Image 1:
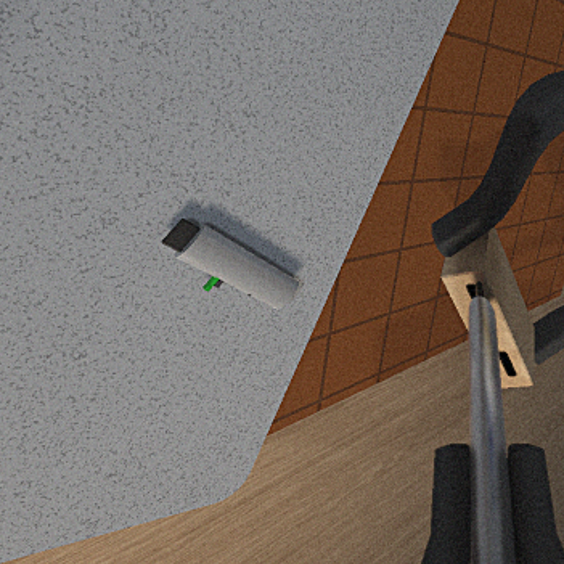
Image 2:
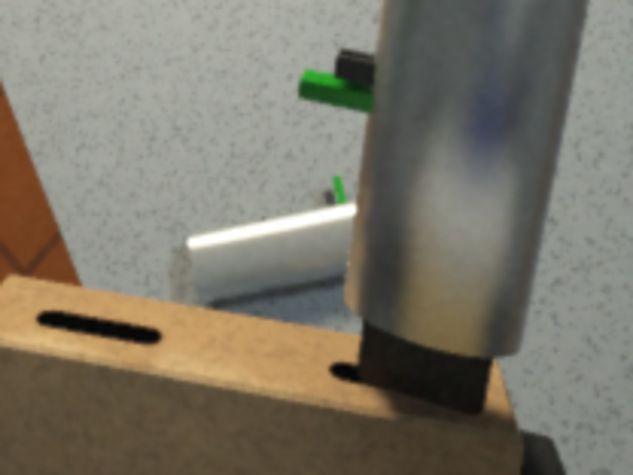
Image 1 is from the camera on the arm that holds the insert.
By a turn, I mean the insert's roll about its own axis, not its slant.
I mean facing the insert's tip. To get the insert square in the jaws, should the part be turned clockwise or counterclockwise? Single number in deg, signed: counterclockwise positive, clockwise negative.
+9

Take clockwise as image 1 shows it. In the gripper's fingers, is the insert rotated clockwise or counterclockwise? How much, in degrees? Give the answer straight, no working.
9 deg counterclockwise

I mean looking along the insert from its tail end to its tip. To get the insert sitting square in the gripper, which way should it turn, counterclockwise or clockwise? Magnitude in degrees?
9 deg clockwise

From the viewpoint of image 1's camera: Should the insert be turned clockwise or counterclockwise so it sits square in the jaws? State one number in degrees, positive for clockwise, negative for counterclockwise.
+9

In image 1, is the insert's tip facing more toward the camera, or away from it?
Away
